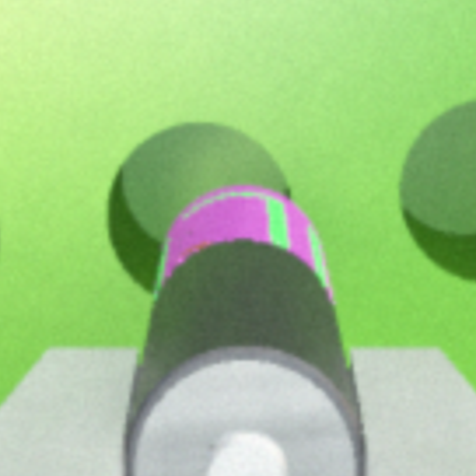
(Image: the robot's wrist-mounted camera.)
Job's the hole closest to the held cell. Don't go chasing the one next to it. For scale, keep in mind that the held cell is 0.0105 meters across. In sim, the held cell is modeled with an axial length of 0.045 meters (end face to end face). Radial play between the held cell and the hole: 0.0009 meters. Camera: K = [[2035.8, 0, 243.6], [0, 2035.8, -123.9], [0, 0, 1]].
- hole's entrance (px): (199, 215)
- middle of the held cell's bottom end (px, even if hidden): (242, 265)
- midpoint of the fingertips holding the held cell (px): (244, 385)
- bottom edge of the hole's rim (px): (199, 308)
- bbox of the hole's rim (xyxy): [106, 122, 292, 307]
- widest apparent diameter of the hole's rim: 187 px
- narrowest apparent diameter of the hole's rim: 185 px
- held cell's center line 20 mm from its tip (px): (243, 338)
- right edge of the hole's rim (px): (293, 215)
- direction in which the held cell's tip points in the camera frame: [0.00, -0.01, 1.00]
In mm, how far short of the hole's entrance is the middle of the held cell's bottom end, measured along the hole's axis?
Unclear when looking along the axis: probably 0 to 14 mm. A side view would settle it.
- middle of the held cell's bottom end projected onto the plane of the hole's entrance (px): (242, 259)
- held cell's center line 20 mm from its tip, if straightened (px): (242, 342)
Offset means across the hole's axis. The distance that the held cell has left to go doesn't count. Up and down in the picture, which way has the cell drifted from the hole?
Down
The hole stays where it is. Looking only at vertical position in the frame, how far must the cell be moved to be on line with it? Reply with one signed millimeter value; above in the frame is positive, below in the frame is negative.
+3 mm
